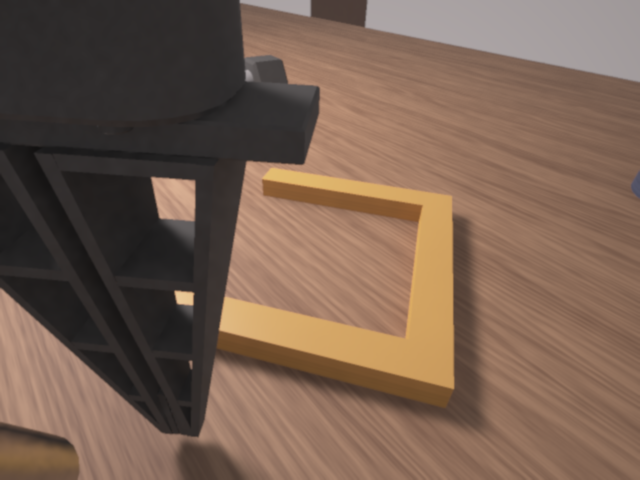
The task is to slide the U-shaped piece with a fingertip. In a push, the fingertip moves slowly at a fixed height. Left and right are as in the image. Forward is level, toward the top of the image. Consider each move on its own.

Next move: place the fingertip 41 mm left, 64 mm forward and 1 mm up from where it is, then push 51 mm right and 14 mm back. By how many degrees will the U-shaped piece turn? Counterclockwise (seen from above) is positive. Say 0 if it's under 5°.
14

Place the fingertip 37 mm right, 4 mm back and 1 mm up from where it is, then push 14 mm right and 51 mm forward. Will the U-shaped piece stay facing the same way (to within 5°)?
Yes.

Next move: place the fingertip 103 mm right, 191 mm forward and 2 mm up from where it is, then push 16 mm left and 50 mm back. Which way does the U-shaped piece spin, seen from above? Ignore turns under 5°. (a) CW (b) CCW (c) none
c
